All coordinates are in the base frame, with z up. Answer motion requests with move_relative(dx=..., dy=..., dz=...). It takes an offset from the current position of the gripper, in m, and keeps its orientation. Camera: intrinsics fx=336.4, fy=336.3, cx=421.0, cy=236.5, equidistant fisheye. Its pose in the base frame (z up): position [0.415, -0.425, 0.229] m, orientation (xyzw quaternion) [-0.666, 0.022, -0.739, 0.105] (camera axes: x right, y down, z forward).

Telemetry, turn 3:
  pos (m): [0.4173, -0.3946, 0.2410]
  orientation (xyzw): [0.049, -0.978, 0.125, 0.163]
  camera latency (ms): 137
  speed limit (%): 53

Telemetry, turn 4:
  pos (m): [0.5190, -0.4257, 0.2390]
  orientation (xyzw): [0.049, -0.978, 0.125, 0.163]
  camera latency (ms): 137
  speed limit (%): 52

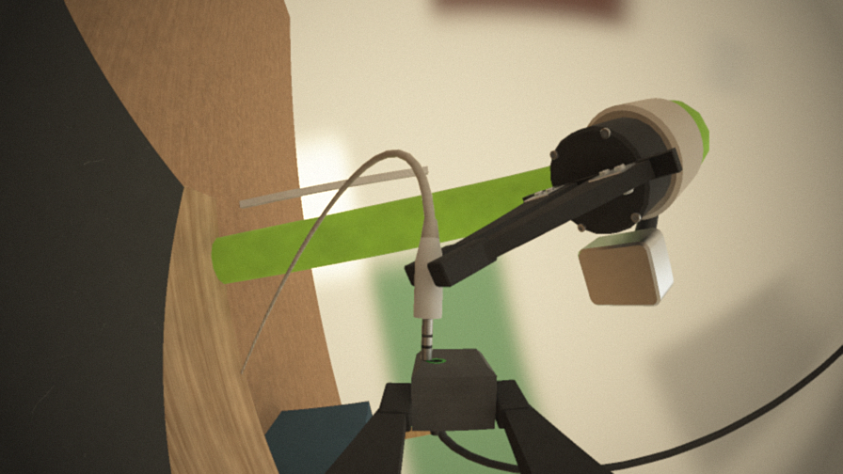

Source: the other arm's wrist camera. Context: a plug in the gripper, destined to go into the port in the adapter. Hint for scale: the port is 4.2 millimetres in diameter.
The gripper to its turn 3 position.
move_relative(dx=-0.1017, dy=0.0311, dz=0.0020)
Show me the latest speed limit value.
52%
